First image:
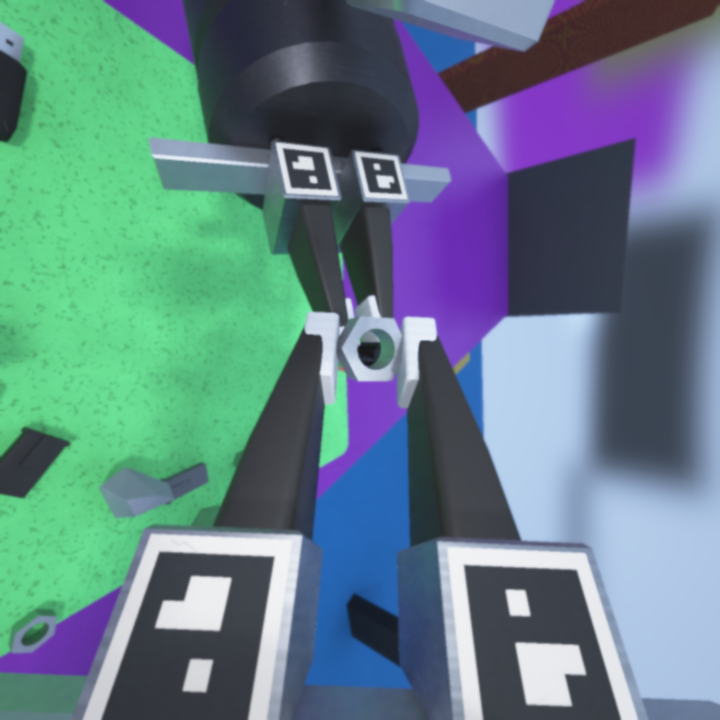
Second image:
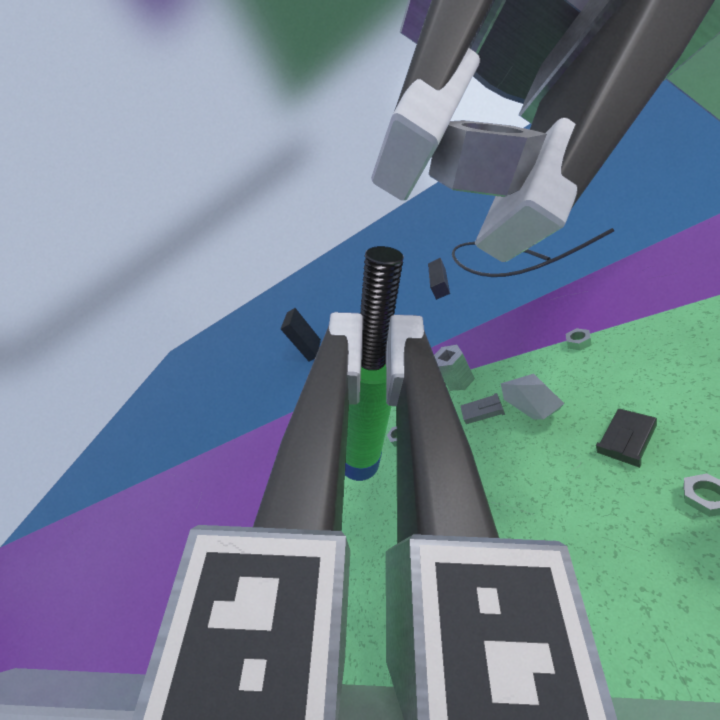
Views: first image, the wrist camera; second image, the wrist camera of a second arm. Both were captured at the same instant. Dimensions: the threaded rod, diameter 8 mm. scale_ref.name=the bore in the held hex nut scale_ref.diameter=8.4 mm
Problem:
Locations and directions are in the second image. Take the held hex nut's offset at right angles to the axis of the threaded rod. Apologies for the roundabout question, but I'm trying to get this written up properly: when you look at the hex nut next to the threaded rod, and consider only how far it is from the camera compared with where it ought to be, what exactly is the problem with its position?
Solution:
It's too close to the camera
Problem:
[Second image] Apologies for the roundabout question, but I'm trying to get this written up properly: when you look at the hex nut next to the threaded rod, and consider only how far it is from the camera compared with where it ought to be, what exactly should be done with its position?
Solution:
Move it farther from the camera
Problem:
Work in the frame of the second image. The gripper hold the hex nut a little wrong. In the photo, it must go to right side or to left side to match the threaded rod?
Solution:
Left side
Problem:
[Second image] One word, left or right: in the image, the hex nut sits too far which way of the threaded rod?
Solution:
right
